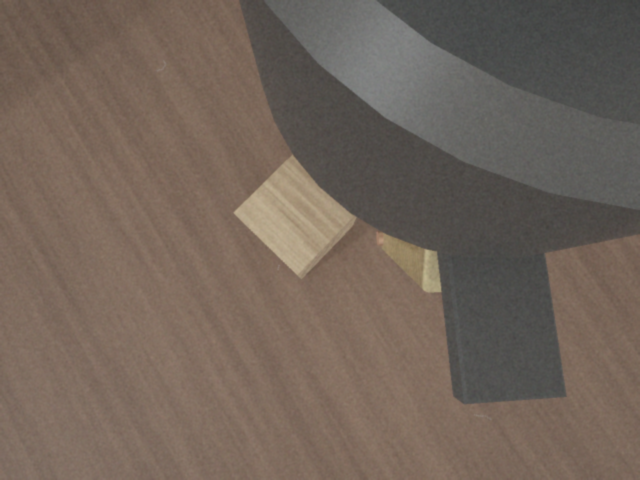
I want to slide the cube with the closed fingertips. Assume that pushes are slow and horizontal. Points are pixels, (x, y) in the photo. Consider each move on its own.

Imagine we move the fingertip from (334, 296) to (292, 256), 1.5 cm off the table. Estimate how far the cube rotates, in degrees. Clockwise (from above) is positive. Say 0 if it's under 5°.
30

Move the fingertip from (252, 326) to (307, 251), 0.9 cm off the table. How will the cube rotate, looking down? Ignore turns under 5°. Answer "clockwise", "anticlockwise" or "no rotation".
anticlockwise

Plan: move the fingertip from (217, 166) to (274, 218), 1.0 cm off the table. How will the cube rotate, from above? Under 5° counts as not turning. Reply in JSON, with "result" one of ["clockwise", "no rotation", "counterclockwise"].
{"result": "counterclockwise"}
